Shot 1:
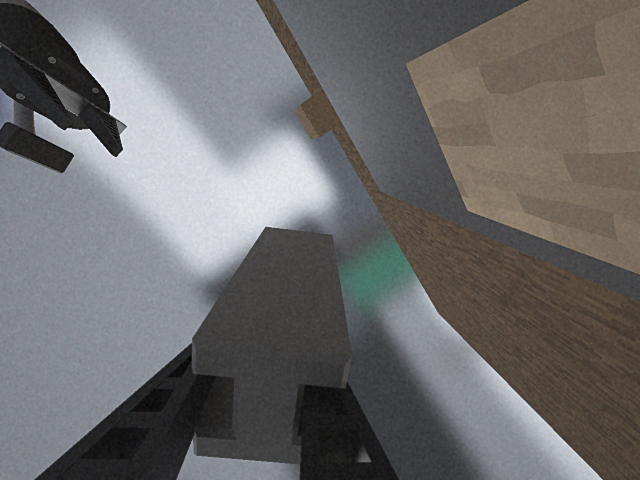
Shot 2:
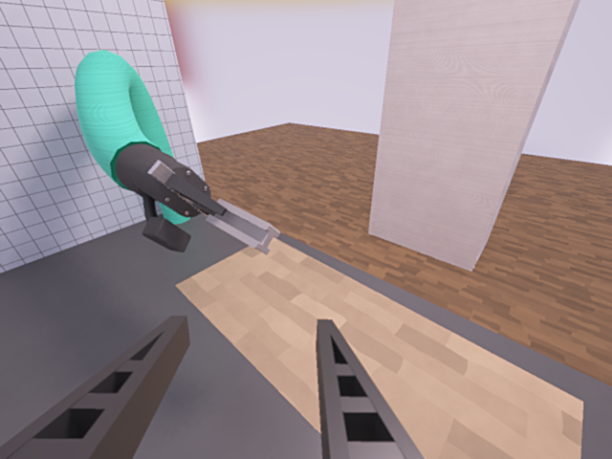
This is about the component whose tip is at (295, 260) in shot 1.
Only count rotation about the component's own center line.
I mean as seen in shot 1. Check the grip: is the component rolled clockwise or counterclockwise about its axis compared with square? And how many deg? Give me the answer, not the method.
clockwise, 5 degrees

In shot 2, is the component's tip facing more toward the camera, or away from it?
toward

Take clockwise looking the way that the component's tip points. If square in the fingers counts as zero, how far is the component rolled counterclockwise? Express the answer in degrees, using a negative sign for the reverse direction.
-5

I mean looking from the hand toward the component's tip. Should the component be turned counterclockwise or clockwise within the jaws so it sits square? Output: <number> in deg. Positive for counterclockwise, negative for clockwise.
+5
